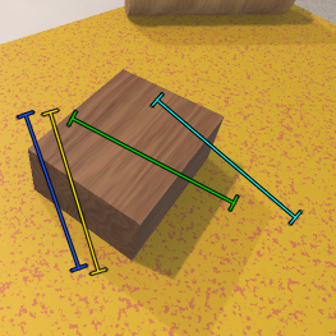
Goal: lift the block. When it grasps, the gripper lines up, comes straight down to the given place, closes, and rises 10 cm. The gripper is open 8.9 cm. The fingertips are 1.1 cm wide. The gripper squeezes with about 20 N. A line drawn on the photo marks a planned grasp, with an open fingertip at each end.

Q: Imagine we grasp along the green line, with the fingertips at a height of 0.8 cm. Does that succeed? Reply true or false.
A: true
